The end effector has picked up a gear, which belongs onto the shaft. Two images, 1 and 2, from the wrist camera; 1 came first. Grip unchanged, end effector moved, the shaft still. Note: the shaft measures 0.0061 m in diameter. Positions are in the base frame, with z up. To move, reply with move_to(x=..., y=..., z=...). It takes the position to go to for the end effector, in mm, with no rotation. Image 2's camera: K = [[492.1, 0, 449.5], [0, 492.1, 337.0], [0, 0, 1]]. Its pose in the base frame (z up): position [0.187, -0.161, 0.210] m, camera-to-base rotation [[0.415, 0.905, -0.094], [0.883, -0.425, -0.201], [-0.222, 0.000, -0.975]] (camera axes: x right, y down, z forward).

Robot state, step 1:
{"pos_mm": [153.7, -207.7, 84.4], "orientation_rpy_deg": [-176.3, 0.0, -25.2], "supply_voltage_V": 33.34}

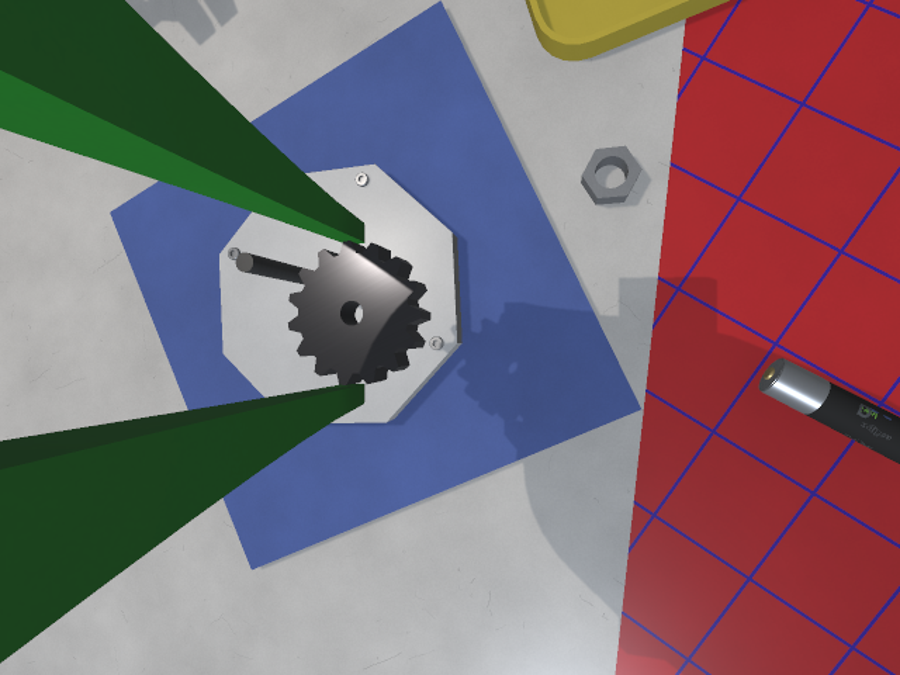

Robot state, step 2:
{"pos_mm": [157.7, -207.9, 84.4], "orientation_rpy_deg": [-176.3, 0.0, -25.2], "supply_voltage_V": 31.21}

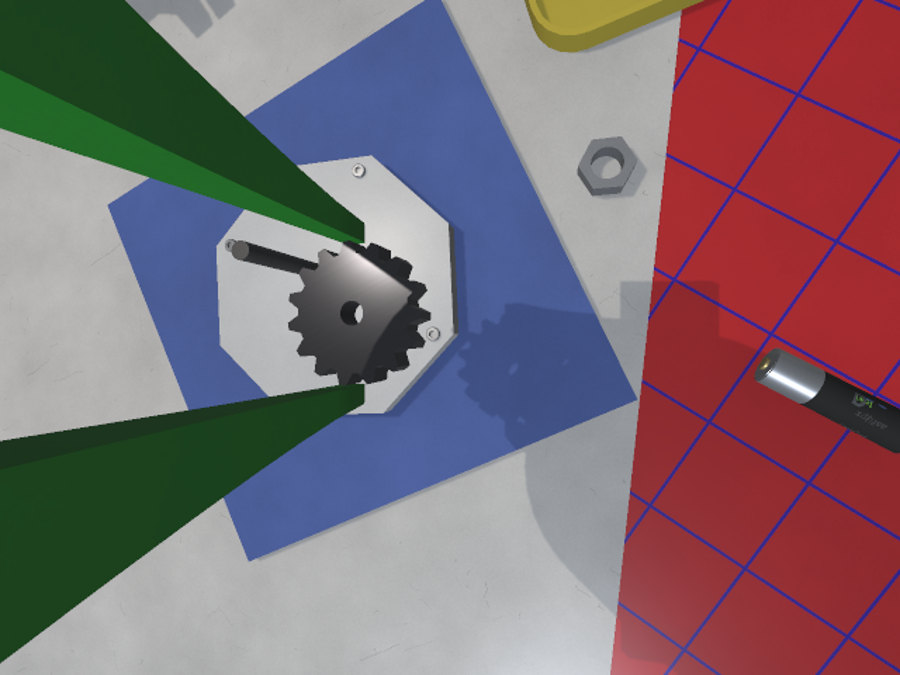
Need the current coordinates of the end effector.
[157.7, -207.9, 84.4]

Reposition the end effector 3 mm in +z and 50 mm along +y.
move_to(x=157.7, y=-157.9, z=87.4)

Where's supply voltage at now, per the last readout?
31.21 V

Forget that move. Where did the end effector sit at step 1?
[153.7, -207.7, 84.4]
